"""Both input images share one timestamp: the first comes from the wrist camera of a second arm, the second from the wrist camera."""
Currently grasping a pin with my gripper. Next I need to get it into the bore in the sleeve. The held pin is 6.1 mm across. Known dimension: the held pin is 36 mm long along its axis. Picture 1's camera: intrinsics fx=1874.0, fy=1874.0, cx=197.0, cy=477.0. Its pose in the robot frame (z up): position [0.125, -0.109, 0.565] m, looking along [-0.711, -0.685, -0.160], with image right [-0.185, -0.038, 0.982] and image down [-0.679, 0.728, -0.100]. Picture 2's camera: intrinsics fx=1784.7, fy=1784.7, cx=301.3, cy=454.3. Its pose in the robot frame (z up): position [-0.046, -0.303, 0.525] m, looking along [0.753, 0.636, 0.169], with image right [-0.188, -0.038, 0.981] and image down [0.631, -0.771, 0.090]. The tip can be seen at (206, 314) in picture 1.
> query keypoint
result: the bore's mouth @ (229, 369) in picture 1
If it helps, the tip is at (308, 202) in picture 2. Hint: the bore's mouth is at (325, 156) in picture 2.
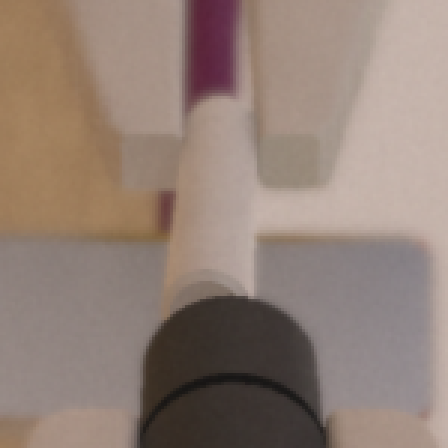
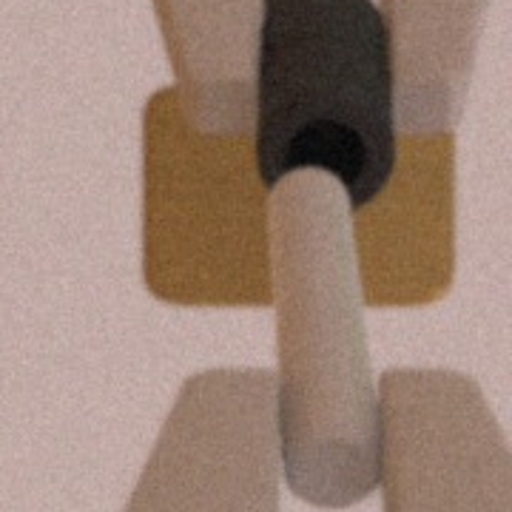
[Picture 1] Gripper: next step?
Tilt the pin's rear end 2.1 deg left and 3.2 deg closer to the camera, pivoting on its tip. Move the pin 1 mm right. Then slide it straight in.
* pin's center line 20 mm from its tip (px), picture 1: (215, 201)
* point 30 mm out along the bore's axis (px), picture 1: (224, 173)
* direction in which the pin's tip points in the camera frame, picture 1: [-0.04, 0.50, -0.86]
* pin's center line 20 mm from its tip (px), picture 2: (321, 334)
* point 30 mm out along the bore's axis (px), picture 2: (331, 372)
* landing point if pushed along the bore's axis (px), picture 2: (307, 159)
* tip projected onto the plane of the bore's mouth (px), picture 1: (207, 367)
